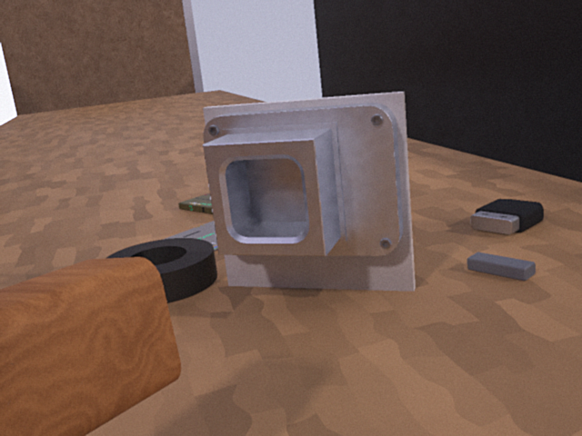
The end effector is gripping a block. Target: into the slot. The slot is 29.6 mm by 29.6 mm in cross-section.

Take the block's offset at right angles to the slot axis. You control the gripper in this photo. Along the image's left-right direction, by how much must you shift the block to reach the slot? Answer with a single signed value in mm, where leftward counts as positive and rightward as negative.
+3.0 mm

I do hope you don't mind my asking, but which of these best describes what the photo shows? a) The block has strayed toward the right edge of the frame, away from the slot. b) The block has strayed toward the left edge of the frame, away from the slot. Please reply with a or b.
a

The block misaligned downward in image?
Yes

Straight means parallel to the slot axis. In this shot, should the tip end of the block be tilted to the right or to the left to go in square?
It should be tilted to the left.

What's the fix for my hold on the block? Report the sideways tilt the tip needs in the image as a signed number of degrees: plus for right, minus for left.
-16°

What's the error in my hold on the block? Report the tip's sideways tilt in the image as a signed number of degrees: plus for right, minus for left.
16°

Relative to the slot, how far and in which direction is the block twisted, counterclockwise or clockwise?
It's twisted 8° counterclockwise.
